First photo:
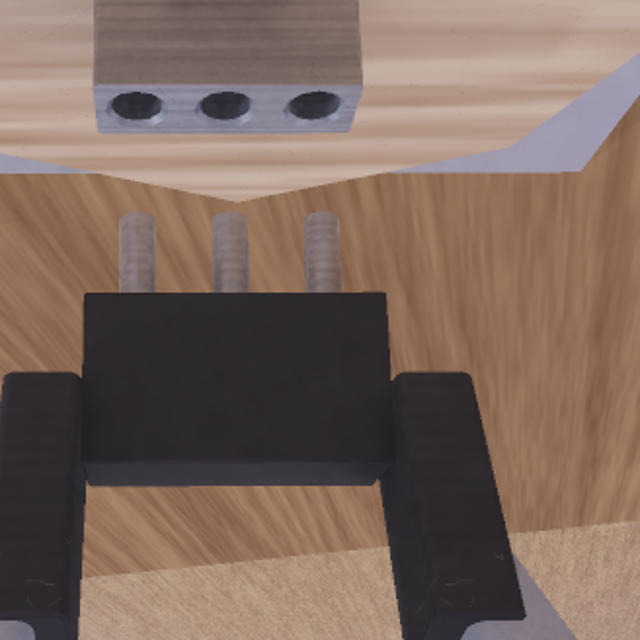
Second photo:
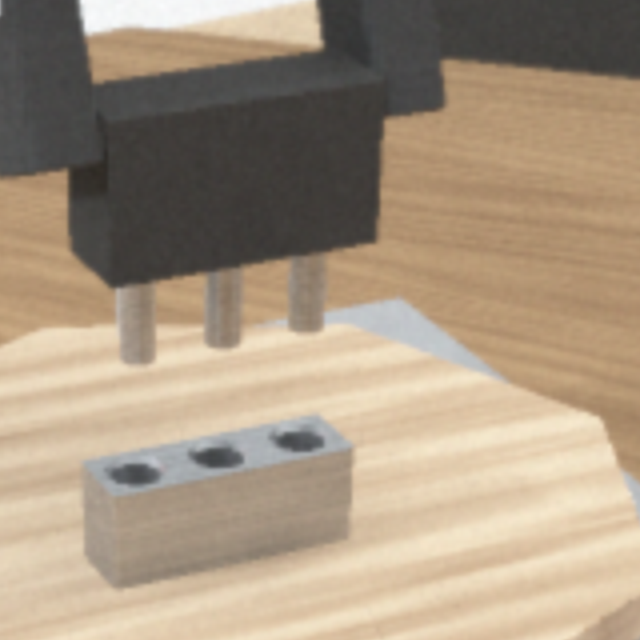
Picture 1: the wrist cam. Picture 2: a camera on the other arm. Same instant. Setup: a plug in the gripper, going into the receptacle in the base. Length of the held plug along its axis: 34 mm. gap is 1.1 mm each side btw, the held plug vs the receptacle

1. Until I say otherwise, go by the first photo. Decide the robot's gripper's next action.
It's lined up and straight, so guide it straight in.

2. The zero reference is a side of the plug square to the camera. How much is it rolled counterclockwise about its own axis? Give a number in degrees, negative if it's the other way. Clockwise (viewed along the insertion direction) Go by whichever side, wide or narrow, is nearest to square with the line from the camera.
-4

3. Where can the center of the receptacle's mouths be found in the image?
(225, 110)

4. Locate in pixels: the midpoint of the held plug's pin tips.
(229, 220)

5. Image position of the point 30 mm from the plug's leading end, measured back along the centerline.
(234, 440)

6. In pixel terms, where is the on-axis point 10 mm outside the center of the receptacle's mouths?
(227, 177)

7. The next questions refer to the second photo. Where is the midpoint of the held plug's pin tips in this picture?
(222, 342)

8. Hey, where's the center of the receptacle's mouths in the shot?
(219, 454)

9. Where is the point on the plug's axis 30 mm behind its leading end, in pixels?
(226, 117)

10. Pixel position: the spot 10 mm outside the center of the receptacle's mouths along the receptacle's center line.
(220, 385)

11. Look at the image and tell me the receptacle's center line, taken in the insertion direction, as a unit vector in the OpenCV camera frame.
[-0.01, 0.83, 0.56]

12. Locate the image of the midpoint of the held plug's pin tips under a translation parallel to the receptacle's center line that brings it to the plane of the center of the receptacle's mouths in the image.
(221, 454)

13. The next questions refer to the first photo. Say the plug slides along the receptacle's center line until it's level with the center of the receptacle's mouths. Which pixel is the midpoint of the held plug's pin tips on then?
(227, 111)

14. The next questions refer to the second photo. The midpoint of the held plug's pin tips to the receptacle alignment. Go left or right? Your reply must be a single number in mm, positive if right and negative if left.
-0.3

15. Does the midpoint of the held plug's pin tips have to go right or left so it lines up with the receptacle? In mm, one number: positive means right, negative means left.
-0.3
